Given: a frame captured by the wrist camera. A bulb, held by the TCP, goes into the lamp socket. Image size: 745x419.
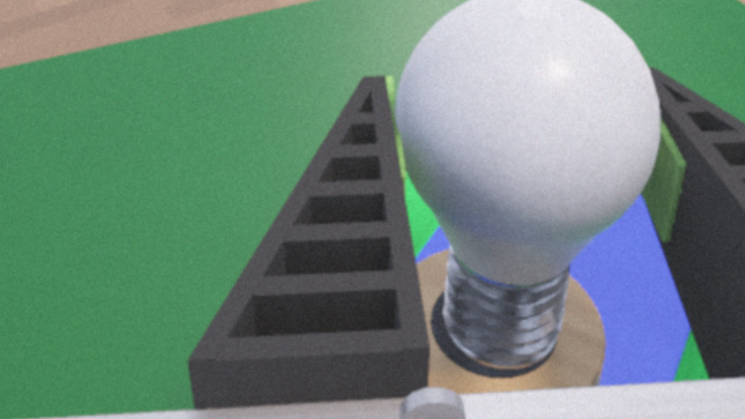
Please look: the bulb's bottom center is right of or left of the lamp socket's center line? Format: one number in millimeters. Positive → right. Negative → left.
1
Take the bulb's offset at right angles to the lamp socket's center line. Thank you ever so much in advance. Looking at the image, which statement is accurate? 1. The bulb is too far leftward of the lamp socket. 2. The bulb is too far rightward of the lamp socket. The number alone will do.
2
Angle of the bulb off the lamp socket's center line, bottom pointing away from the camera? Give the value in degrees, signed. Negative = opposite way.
0
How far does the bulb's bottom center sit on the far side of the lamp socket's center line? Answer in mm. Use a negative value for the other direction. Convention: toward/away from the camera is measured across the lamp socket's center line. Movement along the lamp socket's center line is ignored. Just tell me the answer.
-1
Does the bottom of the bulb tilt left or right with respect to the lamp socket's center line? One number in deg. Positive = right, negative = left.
0
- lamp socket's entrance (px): (493, 323)
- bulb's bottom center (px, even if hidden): (501, 322)
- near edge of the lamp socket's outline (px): (487, 377)
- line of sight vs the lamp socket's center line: 41 degrees
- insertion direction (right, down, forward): [-0.02, 0.87, 0.50]
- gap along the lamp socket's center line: 1 mm
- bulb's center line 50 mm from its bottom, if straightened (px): (534, 25)
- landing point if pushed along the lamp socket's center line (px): (501, 327)
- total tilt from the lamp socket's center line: 0 degrees
